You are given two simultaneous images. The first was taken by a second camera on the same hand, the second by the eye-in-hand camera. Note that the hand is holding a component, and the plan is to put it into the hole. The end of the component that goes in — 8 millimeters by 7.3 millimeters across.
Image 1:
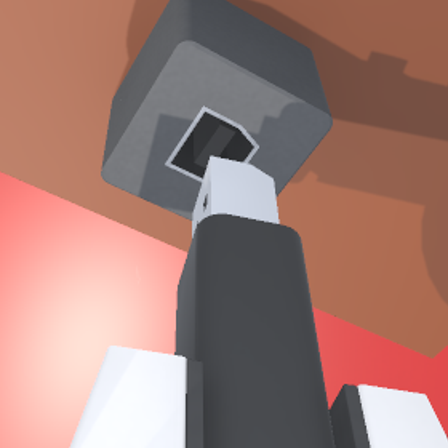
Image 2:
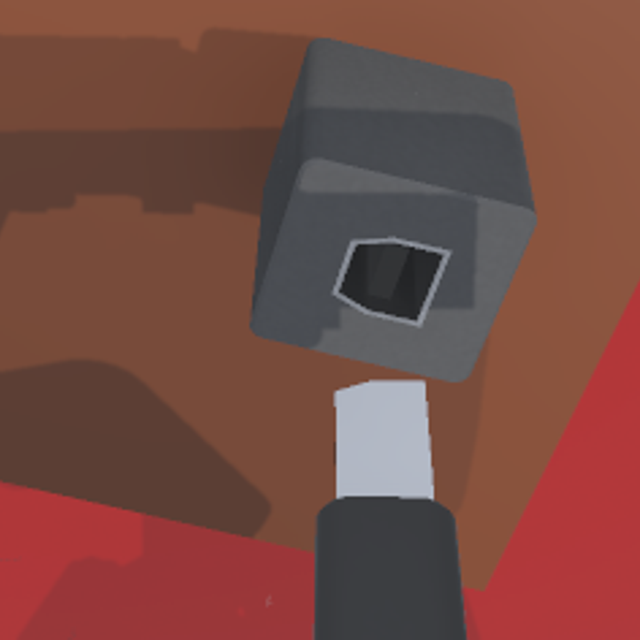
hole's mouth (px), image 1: (214, 151)
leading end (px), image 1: (233, 191)
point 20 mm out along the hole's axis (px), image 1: (220, 256)
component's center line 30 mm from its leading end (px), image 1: (246, 417)
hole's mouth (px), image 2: (388, 278)
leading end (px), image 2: (380, 413)
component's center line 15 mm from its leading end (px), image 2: (387, 588)
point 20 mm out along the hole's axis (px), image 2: (394, 473)
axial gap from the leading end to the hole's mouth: 12 mm
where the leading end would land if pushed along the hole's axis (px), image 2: (378, 302)
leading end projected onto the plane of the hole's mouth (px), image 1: (228, 133)
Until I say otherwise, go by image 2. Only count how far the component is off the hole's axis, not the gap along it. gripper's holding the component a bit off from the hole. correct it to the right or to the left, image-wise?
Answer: to the right
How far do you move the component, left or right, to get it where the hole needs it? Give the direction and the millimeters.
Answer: 1 mm right
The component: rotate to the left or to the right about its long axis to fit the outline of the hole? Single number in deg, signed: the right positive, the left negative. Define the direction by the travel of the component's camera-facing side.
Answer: 16
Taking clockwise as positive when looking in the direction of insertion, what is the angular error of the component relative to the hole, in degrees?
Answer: -16°
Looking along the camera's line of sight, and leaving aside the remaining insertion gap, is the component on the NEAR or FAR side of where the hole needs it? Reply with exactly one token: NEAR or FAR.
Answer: FAR
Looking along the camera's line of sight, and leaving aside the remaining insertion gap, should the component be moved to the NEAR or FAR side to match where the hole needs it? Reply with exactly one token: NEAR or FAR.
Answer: NEAR
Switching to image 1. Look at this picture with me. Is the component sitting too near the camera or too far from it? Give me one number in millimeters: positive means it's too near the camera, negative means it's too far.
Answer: +2 mm
